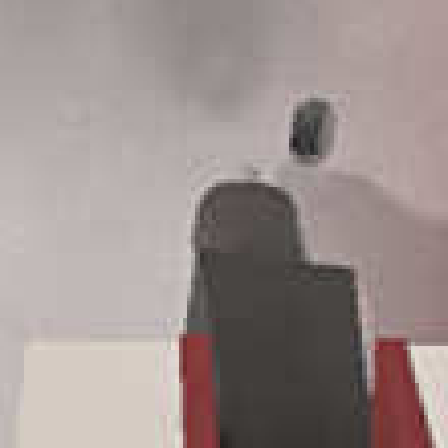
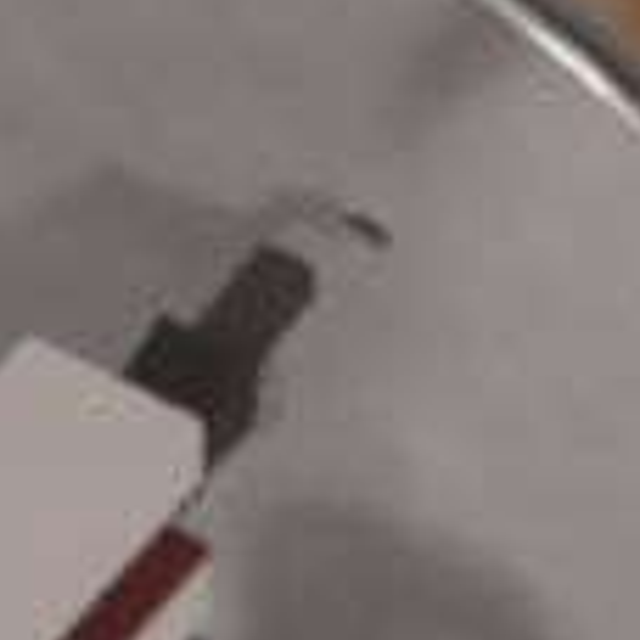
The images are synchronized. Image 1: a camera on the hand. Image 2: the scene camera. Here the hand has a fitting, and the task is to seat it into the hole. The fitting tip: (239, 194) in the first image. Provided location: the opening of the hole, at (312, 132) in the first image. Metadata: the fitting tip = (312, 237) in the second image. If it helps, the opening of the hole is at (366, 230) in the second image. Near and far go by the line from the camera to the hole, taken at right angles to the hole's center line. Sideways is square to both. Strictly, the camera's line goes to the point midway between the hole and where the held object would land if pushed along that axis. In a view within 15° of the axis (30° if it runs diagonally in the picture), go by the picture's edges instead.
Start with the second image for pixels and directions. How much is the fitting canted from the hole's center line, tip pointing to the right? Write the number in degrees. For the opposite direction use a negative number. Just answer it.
0
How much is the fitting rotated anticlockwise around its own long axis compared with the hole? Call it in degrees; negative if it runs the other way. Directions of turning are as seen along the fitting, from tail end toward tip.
0
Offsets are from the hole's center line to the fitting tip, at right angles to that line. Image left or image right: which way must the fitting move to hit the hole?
Image right
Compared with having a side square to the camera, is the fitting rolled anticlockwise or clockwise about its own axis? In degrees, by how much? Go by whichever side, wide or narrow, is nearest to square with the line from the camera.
Hard to tell from this view: somewhere between 18° clockwise and 24° anticlockwise. I'd look again from closer, or from another side.
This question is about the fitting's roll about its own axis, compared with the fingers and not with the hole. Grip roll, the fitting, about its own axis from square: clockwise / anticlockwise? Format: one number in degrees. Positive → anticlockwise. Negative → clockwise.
-7
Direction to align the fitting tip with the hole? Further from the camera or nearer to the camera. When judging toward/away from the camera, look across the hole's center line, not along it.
further
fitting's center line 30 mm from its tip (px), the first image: (269, 390)
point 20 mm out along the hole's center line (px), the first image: (340, 234)
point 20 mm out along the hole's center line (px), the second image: (281, 339)
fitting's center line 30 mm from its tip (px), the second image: (179, 405)
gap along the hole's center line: 10 mm
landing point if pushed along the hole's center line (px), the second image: (356, 183)
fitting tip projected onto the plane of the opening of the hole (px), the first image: (232, 144)
